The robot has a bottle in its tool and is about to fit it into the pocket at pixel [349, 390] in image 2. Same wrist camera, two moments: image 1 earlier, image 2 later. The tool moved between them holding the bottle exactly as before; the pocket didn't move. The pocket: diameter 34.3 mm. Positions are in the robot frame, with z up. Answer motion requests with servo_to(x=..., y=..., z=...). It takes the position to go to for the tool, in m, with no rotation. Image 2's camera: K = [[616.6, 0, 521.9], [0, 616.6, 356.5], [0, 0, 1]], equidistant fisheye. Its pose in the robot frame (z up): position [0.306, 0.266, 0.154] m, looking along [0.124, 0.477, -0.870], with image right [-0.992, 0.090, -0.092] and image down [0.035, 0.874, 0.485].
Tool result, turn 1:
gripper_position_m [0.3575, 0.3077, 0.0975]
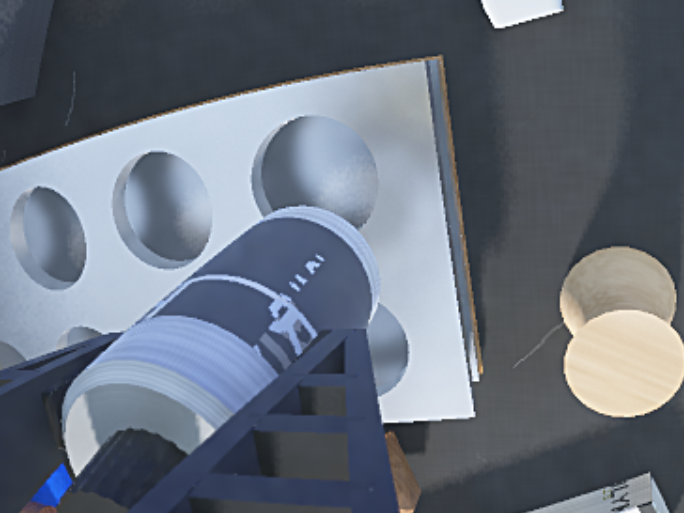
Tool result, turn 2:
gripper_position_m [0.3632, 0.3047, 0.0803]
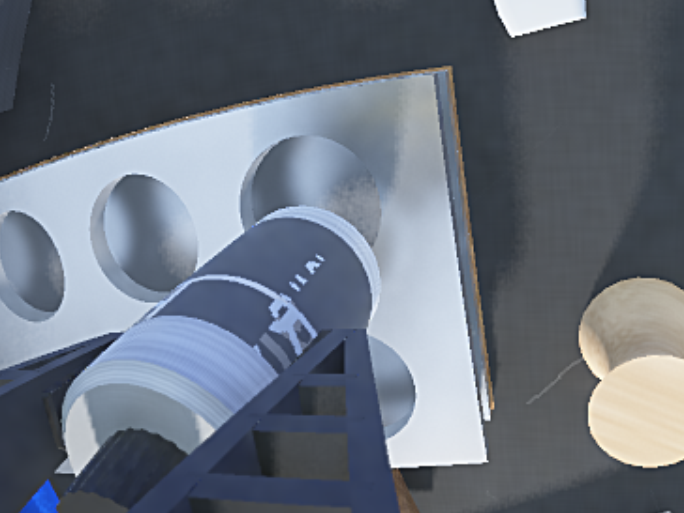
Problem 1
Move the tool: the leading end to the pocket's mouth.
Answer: servo_to(x=0.3643, y=0.3389, z=0.0721)

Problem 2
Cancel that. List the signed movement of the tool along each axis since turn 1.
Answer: [0.0057, -0.0030, -0.0172]

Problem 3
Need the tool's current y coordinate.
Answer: 0.3047
